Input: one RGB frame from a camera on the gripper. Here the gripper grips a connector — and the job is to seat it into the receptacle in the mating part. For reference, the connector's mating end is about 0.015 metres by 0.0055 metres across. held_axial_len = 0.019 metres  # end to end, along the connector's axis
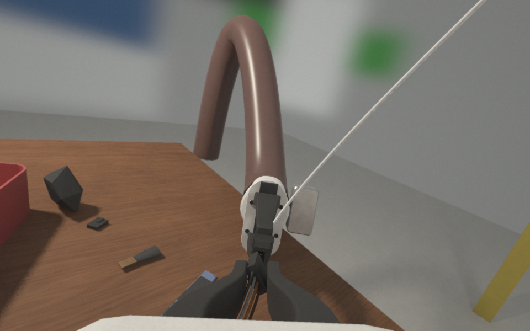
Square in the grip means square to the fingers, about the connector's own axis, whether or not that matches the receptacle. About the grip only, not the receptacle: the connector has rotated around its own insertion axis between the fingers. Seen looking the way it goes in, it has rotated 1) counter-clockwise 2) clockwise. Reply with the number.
1

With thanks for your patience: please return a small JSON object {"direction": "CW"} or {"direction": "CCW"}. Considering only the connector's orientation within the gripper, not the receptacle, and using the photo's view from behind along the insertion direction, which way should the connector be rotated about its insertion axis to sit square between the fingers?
{"direction": "CW"}

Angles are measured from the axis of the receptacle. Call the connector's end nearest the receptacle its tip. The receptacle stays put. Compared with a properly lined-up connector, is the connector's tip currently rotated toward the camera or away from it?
The tip is rotated 6° away from the camera.

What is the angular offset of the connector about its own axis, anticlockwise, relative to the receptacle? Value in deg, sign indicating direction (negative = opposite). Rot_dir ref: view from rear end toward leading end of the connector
+35

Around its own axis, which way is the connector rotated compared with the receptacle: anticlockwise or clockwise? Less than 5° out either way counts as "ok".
Anticlockwise

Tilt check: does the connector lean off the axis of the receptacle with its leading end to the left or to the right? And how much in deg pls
Right, 2°

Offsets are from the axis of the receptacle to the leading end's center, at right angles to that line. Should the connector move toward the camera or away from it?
away

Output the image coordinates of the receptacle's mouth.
(259,261)

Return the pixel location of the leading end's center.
(259,263)

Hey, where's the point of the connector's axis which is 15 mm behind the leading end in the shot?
(256,276)

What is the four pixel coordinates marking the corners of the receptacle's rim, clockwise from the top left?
(257,250), (265,252), (262,271), (254,269)

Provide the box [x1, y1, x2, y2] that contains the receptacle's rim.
[254, 250, 265, 271]

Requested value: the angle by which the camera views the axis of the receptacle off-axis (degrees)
32°

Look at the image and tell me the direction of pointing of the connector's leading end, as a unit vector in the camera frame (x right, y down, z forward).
[0.07, -0.05, 1.00]

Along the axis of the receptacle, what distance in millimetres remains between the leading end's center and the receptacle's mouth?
27 mm

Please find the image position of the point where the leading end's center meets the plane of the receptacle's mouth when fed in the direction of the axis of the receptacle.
(261,241)

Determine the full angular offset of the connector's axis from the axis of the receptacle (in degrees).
7°
